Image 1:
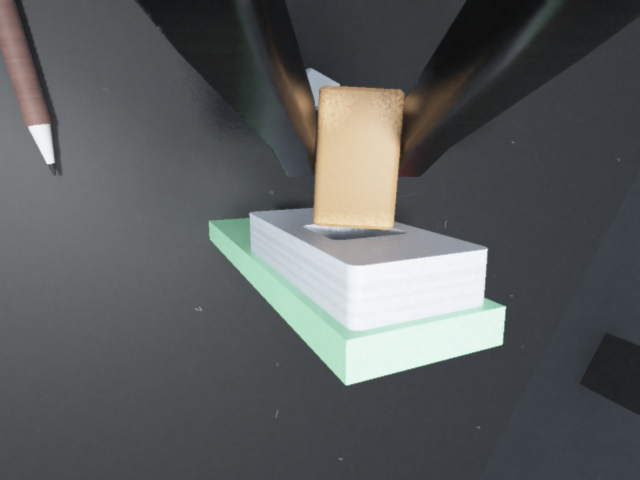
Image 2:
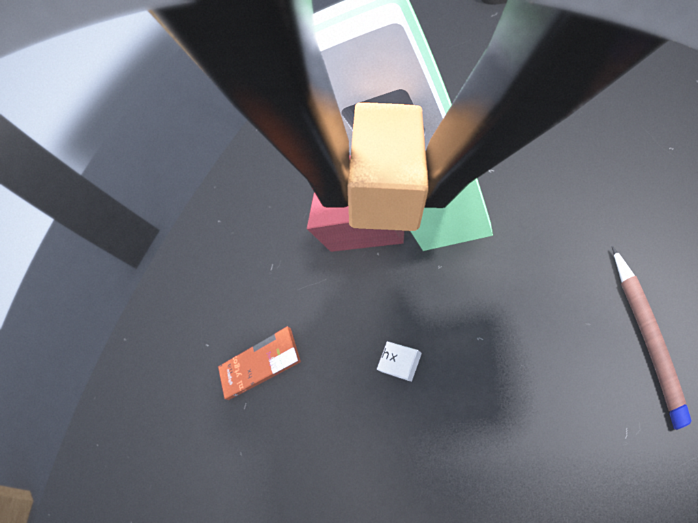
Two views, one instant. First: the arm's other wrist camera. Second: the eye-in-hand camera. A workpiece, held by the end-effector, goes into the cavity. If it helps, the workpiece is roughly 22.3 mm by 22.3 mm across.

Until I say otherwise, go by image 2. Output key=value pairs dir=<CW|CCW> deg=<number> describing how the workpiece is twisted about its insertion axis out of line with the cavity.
dir=CW deg=25

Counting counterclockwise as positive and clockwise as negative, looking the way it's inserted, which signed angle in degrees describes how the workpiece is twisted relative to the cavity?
-25°

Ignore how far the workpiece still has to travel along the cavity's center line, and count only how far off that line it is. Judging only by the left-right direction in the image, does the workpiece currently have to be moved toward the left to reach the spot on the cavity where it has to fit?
Yes

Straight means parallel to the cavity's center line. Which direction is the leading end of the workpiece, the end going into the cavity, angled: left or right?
right

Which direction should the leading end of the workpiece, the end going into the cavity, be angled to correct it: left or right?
left

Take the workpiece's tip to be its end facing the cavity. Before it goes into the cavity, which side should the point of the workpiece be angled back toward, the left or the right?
It should be angled back toward the left.
